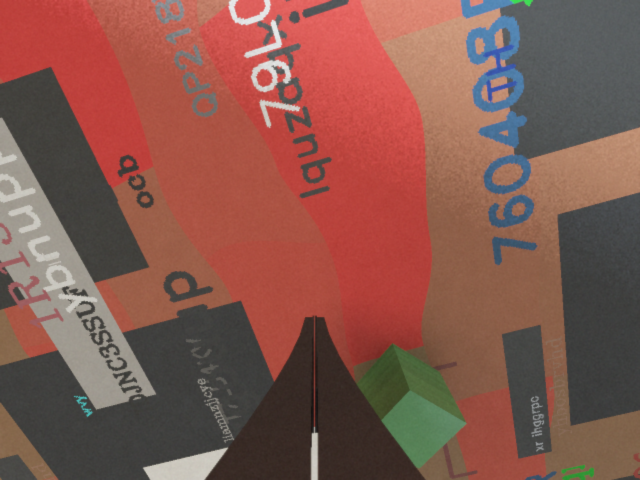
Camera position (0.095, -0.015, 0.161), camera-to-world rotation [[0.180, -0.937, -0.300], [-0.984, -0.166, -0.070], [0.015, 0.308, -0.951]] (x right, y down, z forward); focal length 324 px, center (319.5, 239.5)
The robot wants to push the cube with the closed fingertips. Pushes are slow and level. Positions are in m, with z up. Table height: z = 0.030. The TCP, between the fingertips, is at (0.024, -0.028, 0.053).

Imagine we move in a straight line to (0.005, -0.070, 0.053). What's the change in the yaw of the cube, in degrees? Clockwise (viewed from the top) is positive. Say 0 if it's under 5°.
18
